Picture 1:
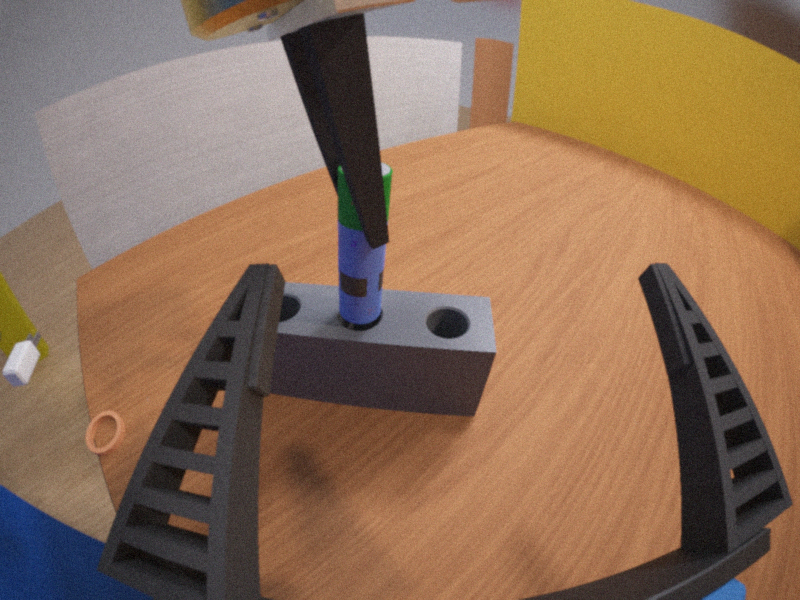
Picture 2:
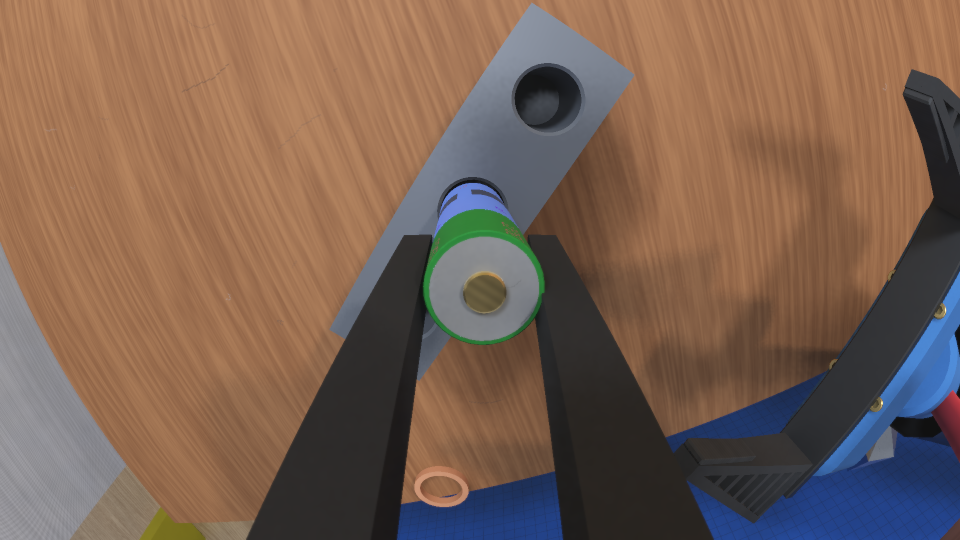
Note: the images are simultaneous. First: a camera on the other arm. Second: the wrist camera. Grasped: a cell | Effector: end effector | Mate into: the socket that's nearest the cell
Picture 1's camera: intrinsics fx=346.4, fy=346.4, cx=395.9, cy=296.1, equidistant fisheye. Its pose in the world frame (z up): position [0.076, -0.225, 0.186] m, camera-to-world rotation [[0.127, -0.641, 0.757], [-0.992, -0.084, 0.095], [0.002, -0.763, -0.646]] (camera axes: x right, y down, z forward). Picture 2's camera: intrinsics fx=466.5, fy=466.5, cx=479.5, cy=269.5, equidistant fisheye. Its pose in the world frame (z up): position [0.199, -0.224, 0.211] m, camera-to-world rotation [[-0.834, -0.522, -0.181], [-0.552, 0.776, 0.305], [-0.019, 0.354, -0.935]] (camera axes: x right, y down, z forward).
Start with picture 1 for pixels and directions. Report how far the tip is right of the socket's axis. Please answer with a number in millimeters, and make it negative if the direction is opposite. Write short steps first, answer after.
Tip at [359, 309], socket at [360, 314]
Gap along the axis ≈ 3.1 mm
Pushed straight in, it lands at [360, 314]
Its miss has a component of 0.1 px right
Scale that way ≈ 2.23 px/mm
Offset = 0.1 / 2.23 = 0.0 mm
Answer: 0.0
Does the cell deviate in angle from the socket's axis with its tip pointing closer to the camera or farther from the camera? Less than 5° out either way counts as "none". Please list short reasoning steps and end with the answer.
Tip at [359, 309]
30 mm back along its center line: [361, 253]
If it were straight, that would be at [354, 252]
The difference has a component of 1.5 px closer to the camera
At about 1.4 px/mm, that's 1.5 / 1.4 = 1.1 mm
Its back end leans asin(1.1 / 30) = 2° that way, so its tip points farther from the camera
Answer: none
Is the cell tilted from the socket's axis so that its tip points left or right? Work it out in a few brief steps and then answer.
Tip at [359, 309]
30 mm back along its center line: [361, 253]
If it were straight, that would be at [354, 252]
The difference has a component of 6.5 px right
At about 2.58 px/mm, that's 6.5 / 2.58 = 2.5 mm
Its back end leans asin(2.5 / 30) = 5° that way, so its tip points left
Answer: Left
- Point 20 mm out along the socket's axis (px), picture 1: [357, 279]
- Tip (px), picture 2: [472, 214]
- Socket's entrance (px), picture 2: [472, 212]
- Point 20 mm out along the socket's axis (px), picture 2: [470, 231]
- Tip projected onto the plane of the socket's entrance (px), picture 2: [473, 212]
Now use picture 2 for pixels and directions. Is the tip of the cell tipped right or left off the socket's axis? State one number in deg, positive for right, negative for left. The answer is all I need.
-3
